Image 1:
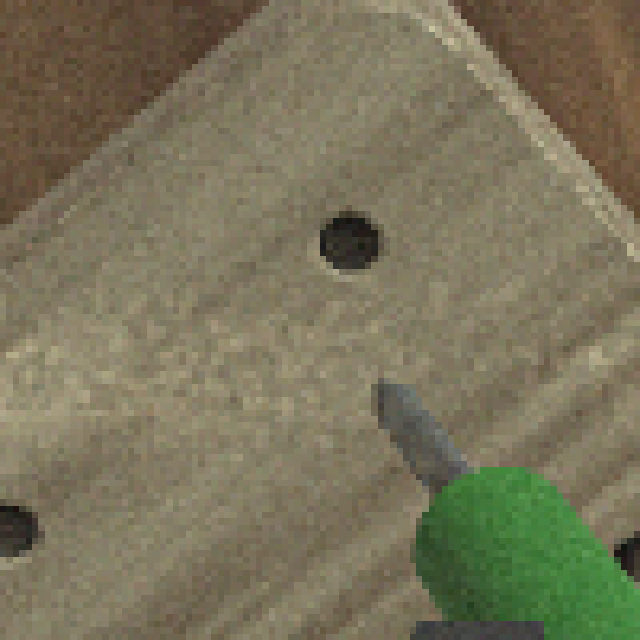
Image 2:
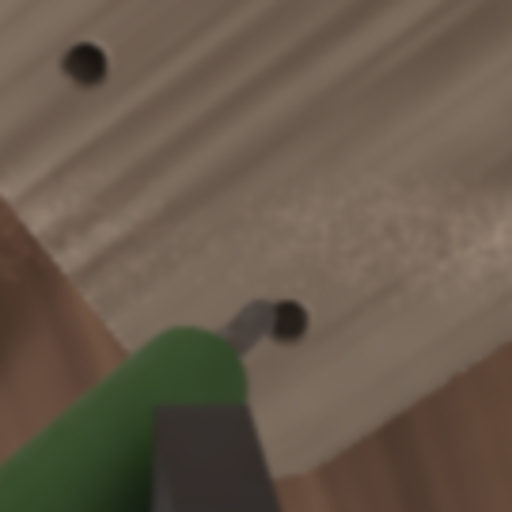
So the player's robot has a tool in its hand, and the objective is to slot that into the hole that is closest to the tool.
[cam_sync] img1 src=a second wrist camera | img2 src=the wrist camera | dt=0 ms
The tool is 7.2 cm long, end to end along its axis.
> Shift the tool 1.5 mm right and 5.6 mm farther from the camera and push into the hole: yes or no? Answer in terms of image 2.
No. Swing the tool's back end 13° right and 3° farther from the camera, pivoting on its tip. Then make that move, and slide it straight in.
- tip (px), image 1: (379, 382)
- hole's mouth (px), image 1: (349, 245)
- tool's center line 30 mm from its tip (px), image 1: (519, 578)
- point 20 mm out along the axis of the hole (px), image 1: (348, 333)
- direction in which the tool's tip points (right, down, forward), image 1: [-0.36, -0.35, 0.87]
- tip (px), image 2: (271, 303)
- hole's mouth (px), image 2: (288, 321)
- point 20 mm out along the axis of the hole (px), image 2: (288, 394)
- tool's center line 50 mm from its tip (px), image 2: (76, 495)
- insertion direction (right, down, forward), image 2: [0.14, -0.26, 0.95]
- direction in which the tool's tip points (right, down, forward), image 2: [0.36, -0.20, 0.91]
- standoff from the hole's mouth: 12.6 mm
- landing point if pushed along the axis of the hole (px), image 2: (273, 264)
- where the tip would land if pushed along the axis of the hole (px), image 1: (377, 324)

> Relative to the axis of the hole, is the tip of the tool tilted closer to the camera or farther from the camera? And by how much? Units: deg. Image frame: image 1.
closer, 2°

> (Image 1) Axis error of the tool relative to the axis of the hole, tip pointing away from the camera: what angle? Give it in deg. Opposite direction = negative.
-2
